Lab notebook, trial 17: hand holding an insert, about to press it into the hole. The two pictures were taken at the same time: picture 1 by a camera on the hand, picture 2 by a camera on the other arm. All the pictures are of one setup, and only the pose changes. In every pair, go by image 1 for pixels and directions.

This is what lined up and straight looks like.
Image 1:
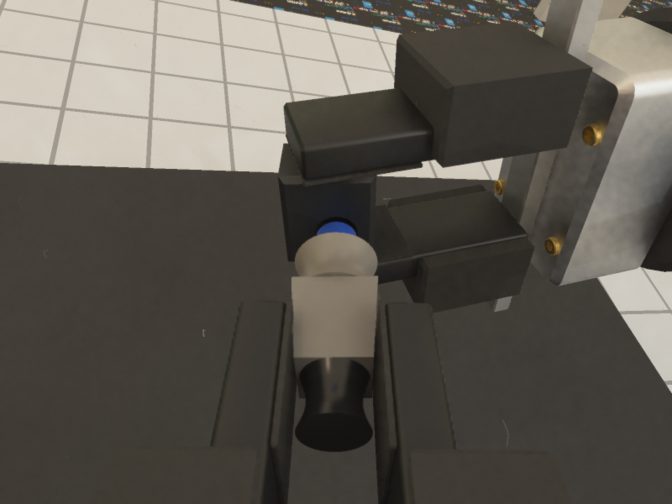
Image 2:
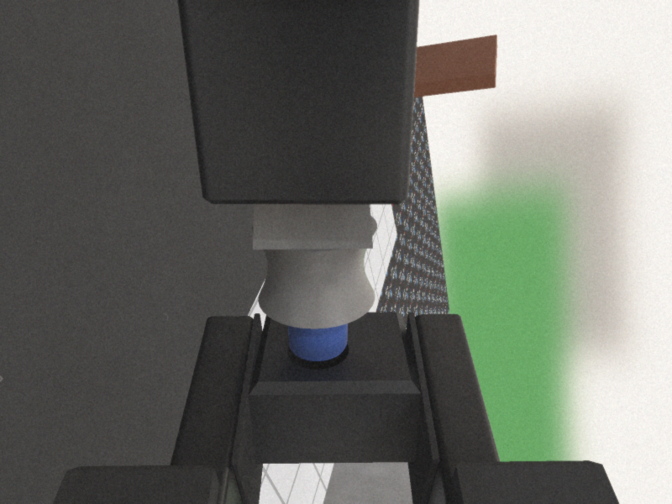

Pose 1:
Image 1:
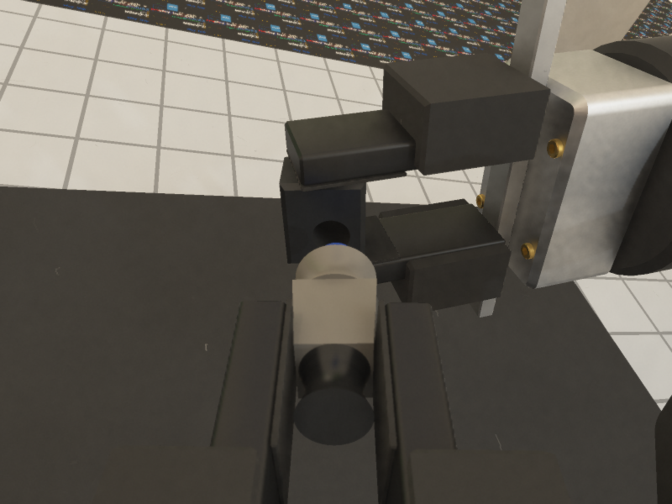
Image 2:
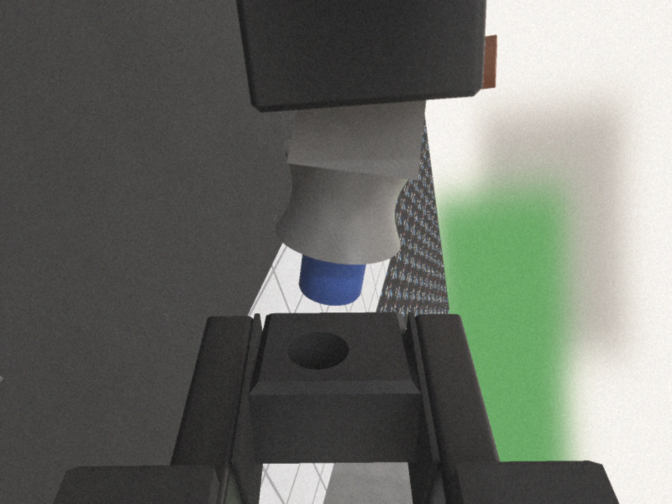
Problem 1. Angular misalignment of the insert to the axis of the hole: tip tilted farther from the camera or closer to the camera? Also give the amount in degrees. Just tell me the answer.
farther, 8°
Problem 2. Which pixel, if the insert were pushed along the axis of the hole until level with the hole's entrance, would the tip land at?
x=336, y=230
